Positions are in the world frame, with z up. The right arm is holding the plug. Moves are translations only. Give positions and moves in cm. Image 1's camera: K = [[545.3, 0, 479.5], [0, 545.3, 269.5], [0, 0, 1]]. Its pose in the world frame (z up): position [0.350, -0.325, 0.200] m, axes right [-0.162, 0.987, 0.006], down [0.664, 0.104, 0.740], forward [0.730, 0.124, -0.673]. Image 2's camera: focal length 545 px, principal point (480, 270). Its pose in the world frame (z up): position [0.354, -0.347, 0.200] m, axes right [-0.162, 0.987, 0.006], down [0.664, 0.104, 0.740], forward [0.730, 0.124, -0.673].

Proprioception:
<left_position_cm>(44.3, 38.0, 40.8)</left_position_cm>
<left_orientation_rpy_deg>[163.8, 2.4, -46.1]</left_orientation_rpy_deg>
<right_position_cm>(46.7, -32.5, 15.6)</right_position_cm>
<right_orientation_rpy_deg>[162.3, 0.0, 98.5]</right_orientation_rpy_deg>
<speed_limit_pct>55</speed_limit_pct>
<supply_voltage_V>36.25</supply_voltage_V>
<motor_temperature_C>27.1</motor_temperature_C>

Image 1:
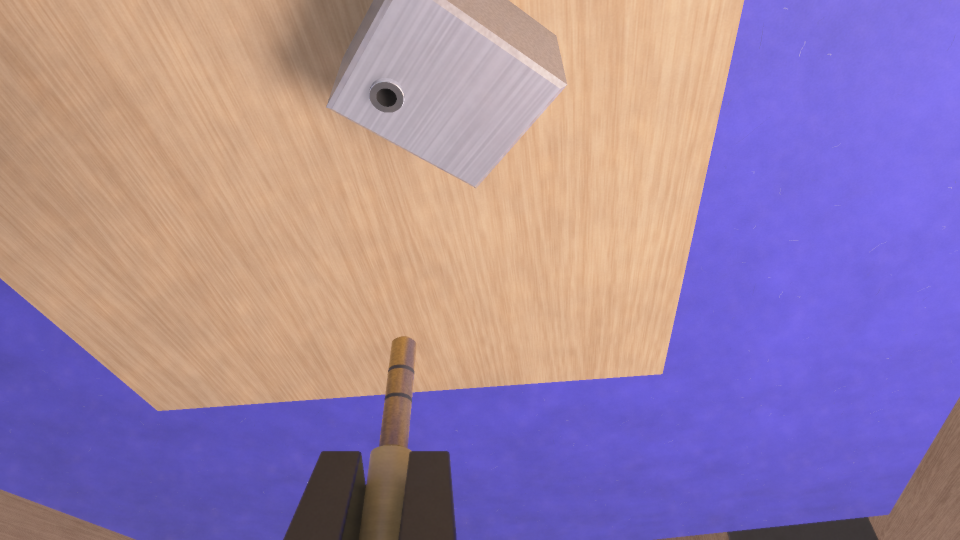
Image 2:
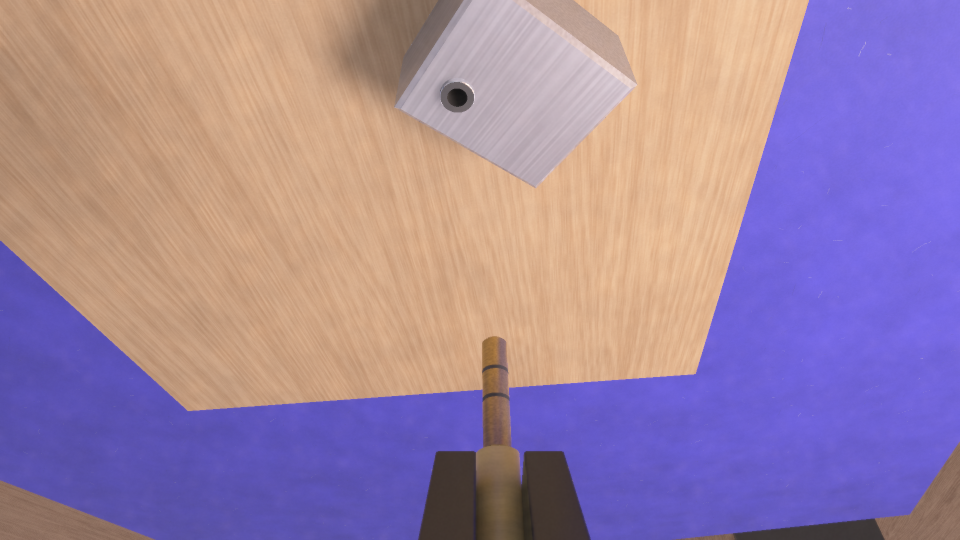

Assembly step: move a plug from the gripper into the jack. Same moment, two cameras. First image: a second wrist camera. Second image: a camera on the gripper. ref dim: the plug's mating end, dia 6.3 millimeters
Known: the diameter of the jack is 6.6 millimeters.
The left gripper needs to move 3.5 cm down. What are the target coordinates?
(44.3, 38.0, 37.3)
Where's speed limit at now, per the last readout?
55%
